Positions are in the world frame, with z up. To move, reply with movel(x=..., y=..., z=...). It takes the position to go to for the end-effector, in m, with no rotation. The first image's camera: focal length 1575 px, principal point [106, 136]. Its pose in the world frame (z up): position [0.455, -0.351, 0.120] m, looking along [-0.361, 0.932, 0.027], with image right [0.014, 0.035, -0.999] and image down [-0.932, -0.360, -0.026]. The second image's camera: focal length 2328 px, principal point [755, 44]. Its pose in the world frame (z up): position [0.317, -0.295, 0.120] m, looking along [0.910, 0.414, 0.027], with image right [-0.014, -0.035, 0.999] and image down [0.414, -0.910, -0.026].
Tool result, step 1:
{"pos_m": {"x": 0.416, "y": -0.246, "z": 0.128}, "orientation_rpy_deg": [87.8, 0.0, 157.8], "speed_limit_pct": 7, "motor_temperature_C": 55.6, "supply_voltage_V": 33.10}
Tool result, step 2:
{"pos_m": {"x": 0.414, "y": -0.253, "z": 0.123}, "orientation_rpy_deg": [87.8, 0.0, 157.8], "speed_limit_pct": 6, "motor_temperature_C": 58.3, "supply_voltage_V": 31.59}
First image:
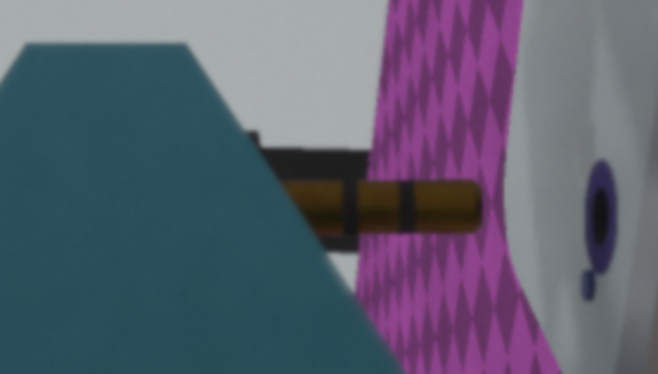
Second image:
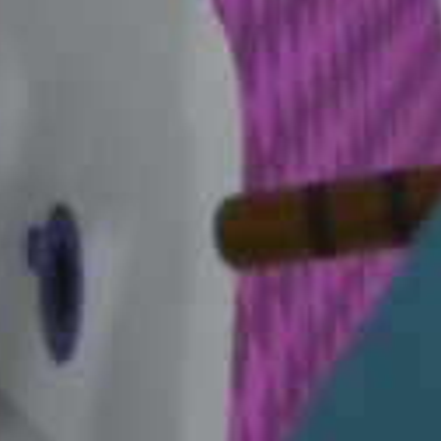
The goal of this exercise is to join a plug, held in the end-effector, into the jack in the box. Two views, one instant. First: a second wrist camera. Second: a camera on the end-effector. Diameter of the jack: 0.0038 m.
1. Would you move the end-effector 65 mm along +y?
movel(x=0.414, y=-0.188, z=0.123)

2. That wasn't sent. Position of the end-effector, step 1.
{"x": 0.416, "y": -0.246, "z": 0.128}

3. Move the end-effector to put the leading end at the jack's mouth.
movel(x=0.414, y=-0.255, z=0.116)

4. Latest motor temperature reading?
58.3 C
